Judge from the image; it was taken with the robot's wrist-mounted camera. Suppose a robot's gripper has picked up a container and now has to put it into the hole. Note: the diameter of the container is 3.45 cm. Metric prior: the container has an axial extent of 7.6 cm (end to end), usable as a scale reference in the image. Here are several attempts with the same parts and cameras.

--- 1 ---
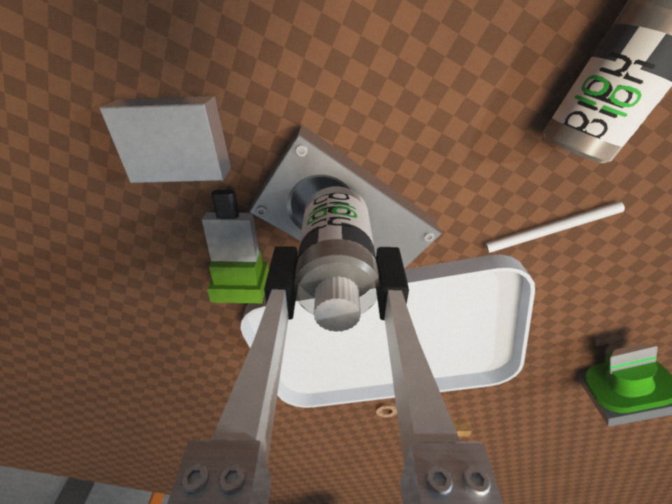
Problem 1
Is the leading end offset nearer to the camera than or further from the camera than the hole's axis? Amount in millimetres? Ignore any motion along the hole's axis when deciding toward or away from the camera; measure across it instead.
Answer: nearer, 1.5 mm
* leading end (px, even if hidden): (336, 214)
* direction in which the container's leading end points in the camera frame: [-0.01, -0.58, 0.81]

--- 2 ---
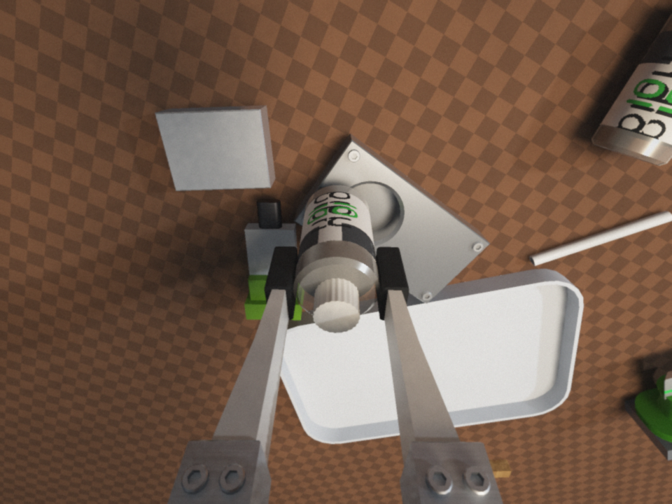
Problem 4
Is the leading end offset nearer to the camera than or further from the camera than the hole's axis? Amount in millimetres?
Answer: nearer, 6.0 mm
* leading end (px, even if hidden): (337, 212)
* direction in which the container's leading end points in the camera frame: [0.01, -0.60, 0.80]

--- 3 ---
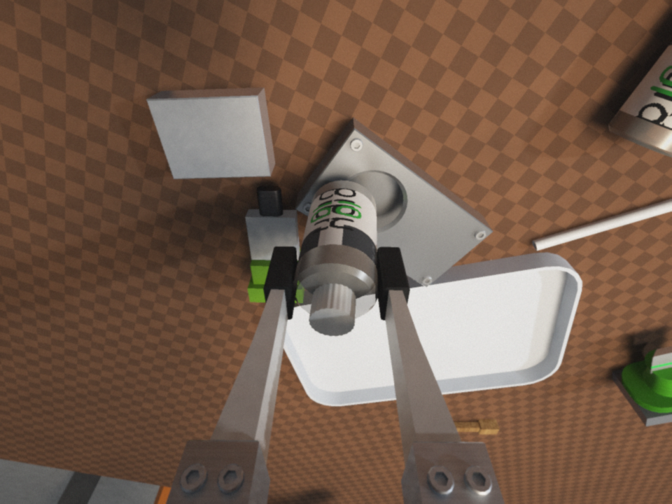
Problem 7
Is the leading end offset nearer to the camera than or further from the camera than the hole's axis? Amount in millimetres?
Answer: nearer, 2.6 mm
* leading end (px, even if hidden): (343, 206)
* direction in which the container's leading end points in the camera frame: [0.08, -0.67, 0.74]

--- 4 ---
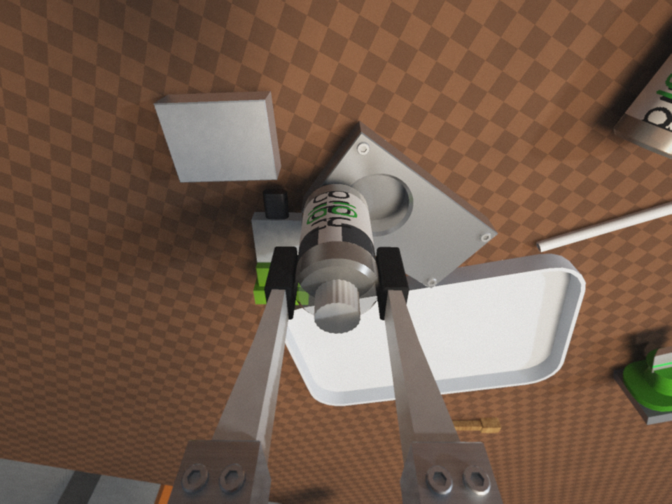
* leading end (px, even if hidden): (336, 211)
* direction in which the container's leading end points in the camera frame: [-0.01, -0.62, 0.79]

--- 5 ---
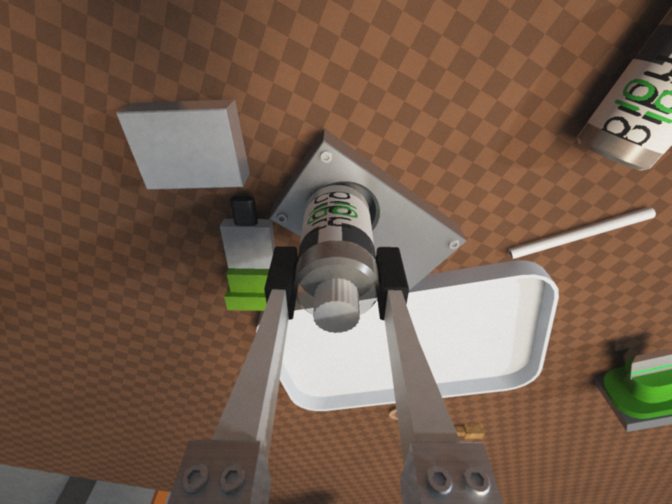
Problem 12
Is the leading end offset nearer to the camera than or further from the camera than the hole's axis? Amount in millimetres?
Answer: nearer, 2.3 mm
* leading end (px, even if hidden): (337, 212)
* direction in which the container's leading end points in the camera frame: [0.01, -0.60, 0.80]

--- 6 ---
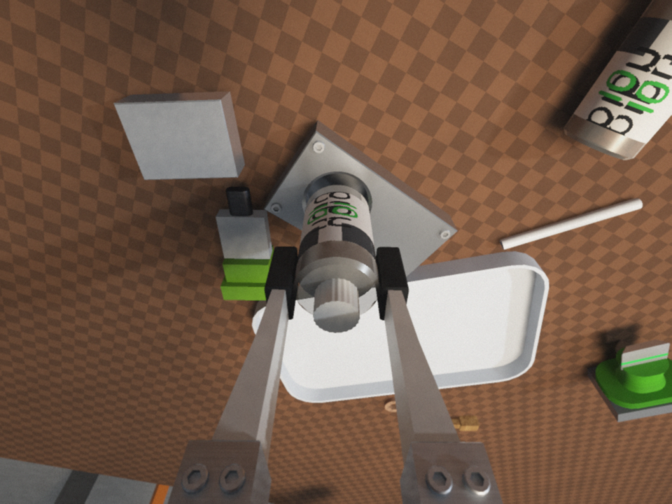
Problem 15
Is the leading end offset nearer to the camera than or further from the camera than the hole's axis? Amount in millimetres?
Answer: 0.0 mm
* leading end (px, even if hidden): (337, 212)
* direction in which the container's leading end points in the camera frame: [0.01, -0.60, 0.80]

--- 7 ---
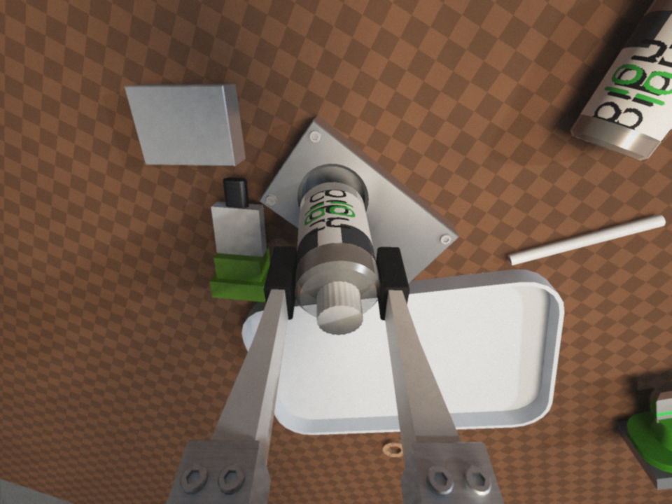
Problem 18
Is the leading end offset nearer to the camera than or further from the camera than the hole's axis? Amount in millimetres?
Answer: further, 2.9 mm
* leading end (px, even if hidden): (332, 209)
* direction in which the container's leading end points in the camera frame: [-0.05, -0.64, 0.76]
